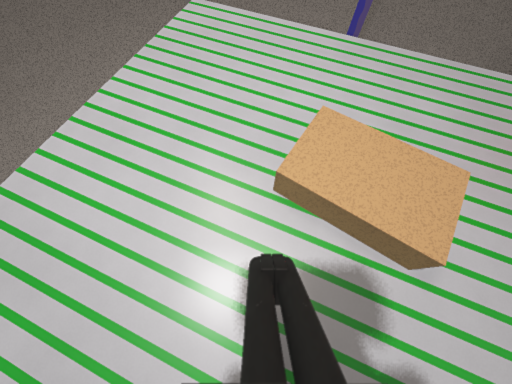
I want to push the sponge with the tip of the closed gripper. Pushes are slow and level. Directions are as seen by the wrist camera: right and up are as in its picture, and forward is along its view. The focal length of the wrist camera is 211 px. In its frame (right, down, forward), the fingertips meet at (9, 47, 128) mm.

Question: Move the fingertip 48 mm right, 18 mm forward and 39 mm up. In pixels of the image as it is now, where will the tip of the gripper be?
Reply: (338, 202)

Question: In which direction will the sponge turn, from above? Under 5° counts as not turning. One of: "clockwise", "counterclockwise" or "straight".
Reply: straight
